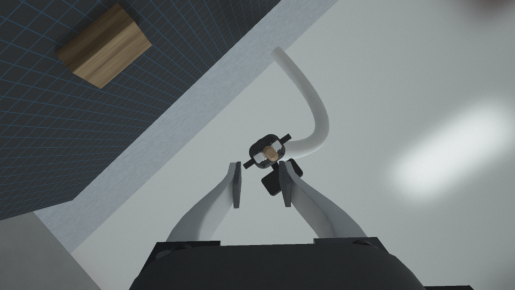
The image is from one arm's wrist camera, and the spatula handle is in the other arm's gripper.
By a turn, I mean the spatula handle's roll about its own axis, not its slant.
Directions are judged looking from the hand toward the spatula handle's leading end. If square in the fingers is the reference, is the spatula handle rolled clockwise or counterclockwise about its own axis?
clockwise

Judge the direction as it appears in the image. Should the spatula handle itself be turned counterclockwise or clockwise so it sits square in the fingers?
clockwise
